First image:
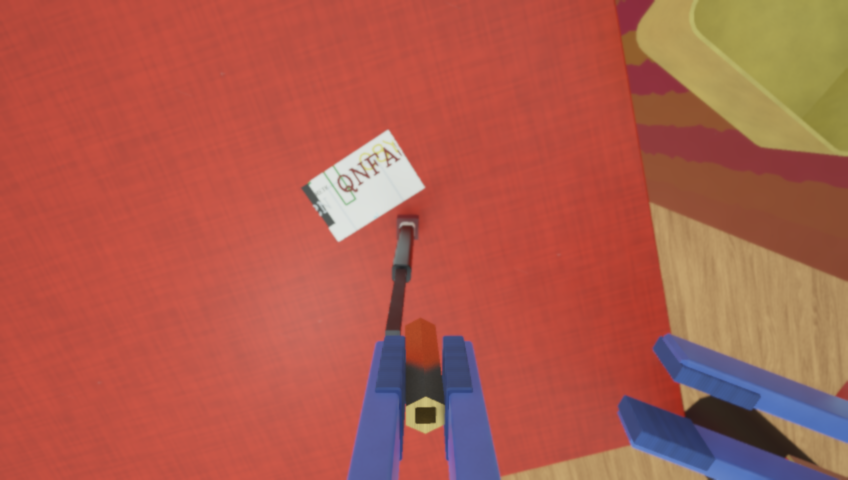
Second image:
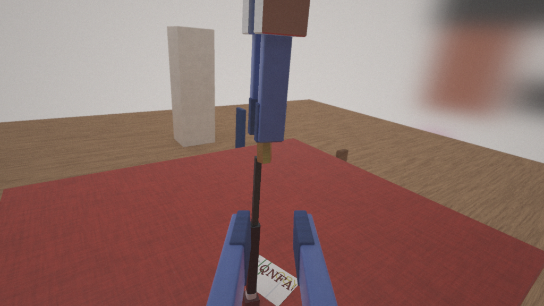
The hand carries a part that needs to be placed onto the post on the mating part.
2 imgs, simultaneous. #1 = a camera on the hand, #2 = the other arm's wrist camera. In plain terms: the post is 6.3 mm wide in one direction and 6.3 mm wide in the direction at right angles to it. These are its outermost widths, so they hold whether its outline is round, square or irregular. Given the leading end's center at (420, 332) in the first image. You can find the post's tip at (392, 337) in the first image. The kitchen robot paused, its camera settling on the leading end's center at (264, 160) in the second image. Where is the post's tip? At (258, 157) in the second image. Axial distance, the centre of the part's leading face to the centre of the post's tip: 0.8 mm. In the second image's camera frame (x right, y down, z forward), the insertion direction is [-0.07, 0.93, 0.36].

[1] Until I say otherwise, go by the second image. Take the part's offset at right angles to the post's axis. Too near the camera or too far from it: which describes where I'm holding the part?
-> Too near the camera.

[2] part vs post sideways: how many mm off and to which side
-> 6 mm, right

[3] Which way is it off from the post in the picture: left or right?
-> Right

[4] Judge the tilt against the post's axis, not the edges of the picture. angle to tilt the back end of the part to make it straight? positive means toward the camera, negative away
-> -3.9°

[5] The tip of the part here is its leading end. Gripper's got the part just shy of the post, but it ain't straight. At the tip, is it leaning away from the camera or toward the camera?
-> Away

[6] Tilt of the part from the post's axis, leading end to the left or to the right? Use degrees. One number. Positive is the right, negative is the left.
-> +4.1

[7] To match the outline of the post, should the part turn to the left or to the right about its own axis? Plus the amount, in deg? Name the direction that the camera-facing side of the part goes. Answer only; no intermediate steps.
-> Left, 1.2°
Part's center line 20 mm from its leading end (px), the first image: (422, 361)
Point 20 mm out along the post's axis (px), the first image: (389, 362)
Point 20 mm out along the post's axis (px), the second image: (259, 137)
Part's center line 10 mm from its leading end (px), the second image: (264, 151)
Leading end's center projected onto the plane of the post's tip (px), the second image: (264, 161)
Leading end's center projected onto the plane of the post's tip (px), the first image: (420, 331)
